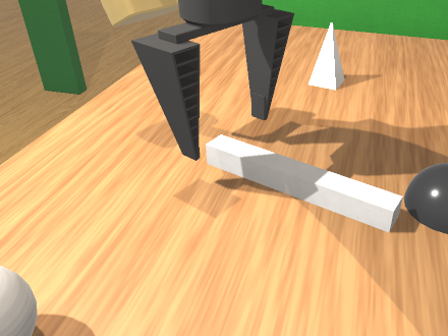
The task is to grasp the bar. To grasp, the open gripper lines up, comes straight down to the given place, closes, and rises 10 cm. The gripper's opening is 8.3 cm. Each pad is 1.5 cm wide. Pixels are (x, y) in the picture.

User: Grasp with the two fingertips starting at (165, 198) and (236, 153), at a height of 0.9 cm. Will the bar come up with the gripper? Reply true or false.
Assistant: false
